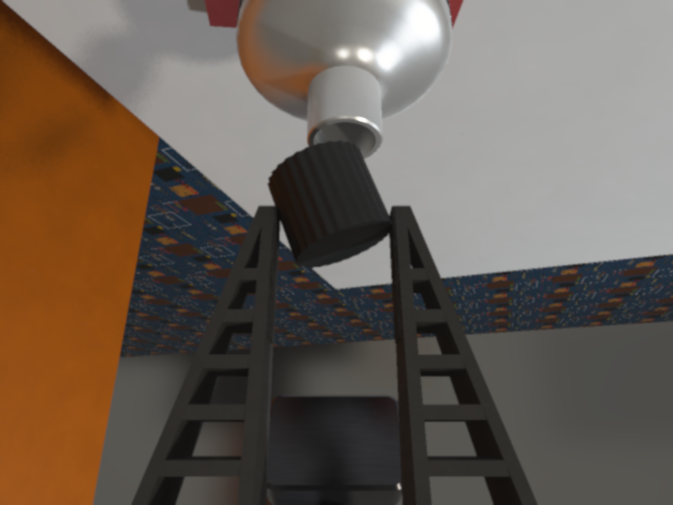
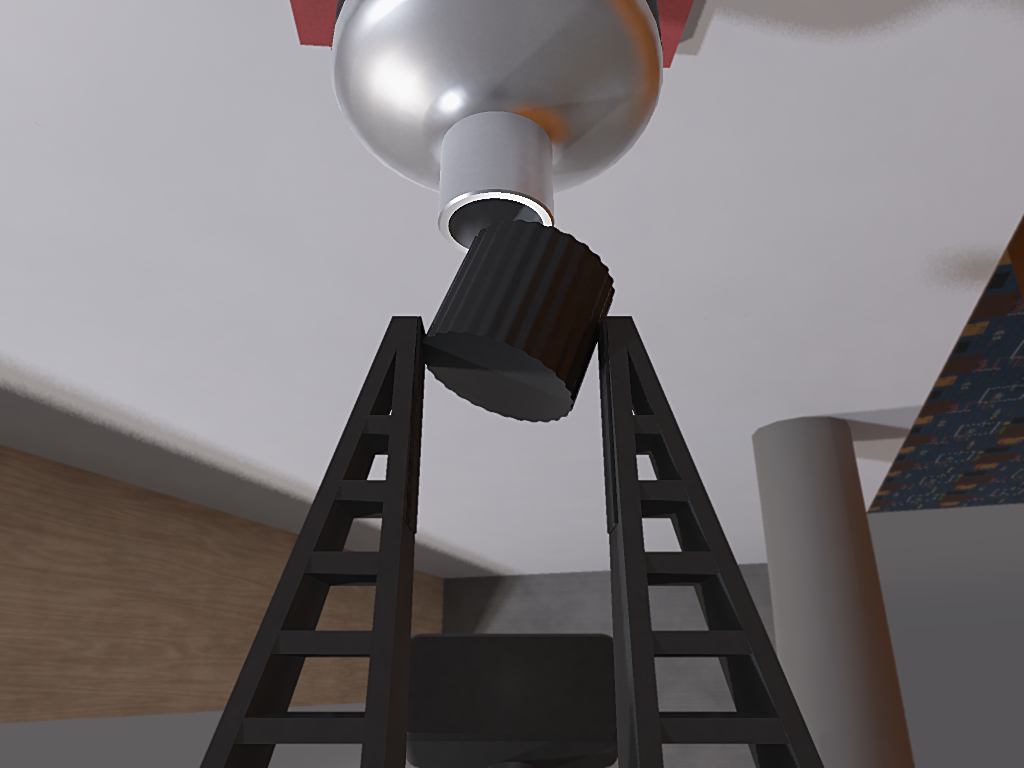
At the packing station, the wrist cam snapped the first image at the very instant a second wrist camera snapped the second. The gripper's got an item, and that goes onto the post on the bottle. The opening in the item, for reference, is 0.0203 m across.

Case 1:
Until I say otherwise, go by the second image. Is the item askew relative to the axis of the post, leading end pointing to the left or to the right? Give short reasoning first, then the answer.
Leading end at (541, 273)
20 mm back along its center line: (498, 374)
If it were straight, that would be at (544, 385)
The difference has a component of 45.8 px to the left
At about 6.54 px/mm, that's 45.8 / 6.54 = 7.0 mm
Its rear end leans asin(7.0 / 20) = 20° that way, so its leading end points to the right
Final answer: right
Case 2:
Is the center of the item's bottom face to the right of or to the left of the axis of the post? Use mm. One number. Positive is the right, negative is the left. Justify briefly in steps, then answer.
Leading end at (541, 273), post at (496, 228)
Gap along the axis ≈ 8.9 mm
Pushed straight on, it lands at (541, 228)
Its miss has a component of 44.9 px to the right
Scale that way ≈ 5.9 px/mm
Offset = 44.9 / 5.9 = 7.6 mm
Final answer: 7.6
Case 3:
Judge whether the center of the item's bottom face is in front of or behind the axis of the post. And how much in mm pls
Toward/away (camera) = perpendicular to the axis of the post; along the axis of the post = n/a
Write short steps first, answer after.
The second image: leading end at (541, 273), post at (496, 228)
The first image: leading end at (314, 171), post at (344, 142)
Let g be the gap along the axis, d the offset away from the second image's camera, and s the offset to the right in the second image
s ≈ 7.6 mm
In the second image it looks 7.2 mm out along the axis: 0.82 g + 0.58 d - 0.02 s = 7.2
In the first image it looks 7.0 mm out along the axis: 0.81 g - 0.59 d - 0.01 s = 7.0
Solving: g = 8.9 mm, d = 0.2 mm
Final answer: 0.2 mm behind
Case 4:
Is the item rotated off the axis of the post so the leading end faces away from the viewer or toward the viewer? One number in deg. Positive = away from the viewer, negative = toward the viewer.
5
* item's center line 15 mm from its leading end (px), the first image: (335, 223)
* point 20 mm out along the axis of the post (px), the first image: (345, 210)
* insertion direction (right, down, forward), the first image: [0.00, -0.92, 0.38]
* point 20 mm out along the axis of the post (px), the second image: (495, 333)
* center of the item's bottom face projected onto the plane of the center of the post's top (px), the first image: (315, 141)
